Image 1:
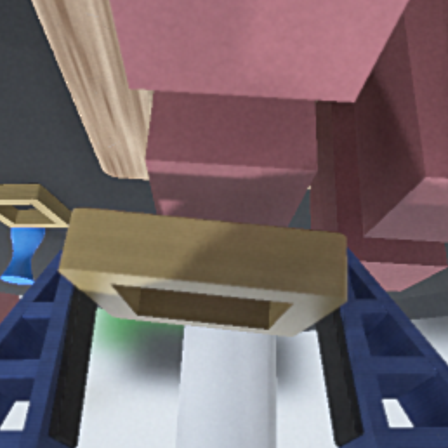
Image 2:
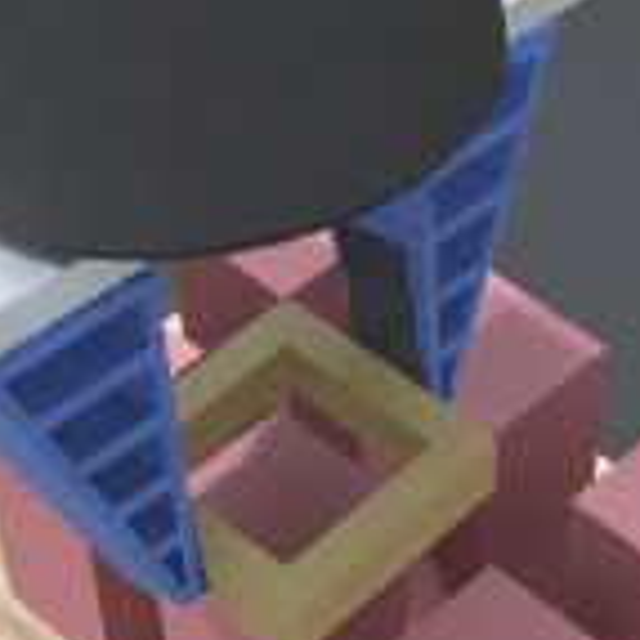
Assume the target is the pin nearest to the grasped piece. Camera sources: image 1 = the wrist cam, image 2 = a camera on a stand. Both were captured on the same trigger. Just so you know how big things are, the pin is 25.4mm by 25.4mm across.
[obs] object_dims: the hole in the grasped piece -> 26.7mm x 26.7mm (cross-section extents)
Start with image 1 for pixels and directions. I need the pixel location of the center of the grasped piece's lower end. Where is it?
[207, 260]
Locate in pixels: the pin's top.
[225, 201]
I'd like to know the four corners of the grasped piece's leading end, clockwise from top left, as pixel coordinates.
[69, 205], [350, 232], [294, 295], [120, 276]
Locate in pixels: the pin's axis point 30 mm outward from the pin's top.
[216, 383]
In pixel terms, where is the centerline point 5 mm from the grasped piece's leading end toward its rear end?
[204, 287]
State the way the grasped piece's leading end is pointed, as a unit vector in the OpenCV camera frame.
[0.11, -0.93, 0.35]
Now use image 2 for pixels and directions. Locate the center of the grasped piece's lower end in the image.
[291, 495]
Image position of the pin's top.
[276, 504]
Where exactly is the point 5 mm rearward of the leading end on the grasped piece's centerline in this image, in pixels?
[288, 471]
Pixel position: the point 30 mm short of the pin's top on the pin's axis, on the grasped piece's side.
[264, 349]
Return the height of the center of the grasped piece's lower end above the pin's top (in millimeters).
8.9
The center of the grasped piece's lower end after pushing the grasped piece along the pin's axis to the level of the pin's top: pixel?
[294, 539]
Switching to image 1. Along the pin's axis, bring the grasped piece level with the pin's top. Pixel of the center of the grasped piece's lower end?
[209, 214]
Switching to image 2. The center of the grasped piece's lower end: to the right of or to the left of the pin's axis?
Right
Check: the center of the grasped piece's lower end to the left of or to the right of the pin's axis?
Right
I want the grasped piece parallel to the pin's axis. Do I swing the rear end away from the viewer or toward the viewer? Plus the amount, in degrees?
2 degrees away
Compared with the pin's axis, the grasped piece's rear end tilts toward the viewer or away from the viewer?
Toward
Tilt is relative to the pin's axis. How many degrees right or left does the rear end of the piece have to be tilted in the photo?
2° right.
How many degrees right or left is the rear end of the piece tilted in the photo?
2° left.
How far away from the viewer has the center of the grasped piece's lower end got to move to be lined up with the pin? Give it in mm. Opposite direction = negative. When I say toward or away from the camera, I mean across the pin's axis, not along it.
6.4
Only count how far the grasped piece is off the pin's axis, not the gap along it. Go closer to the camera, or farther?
Farther.
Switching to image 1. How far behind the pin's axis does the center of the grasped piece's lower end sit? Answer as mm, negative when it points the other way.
6.2
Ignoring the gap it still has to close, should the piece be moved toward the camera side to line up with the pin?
Yes
